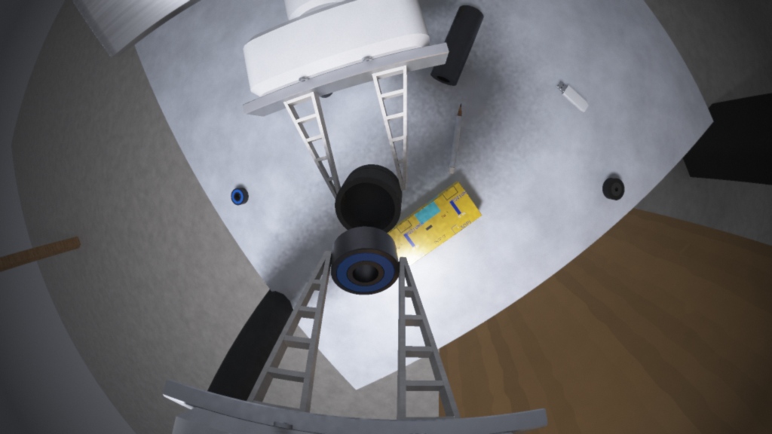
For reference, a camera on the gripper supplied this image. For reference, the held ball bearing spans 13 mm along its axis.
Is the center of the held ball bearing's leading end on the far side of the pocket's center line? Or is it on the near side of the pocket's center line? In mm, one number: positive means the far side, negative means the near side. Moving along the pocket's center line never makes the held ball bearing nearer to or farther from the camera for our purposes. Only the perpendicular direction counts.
+5.8
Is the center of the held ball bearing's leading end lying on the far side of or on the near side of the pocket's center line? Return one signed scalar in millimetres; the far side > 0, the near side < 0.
+5.8
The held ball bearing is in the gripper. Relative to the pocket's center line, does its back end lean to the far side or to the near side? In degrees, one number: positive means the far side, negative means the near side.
+8.3
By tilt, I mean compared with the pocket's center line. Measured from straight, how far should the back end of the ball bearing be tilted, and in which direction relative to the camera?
8.3°, toward the camera
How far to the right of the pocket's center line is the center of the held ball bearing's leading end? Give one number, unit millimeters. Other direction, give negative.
+4.1
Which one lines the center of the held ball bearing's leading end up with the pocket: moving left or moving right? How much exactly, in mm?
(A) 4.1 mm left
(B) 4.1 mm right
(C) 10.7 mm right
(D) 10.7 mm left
A
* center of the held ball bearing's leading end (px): (364, 251)
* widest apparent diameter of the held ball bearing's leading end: 64 px
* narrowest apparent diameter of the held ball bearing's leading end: 47 px
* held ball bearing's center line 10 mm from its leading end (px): (365, 268)
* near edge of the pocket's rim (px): (374, 183)
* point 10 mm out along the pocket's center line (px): (364, 217)
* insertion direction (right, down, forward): [0.08, -0.43, 0.90]
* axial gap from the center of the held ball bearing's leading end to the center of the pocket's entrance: 28.8 mm
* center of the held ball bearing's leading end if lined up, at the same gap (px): (357, 237)
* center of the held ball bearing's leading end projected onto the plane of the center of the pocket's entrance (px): (372, 221)
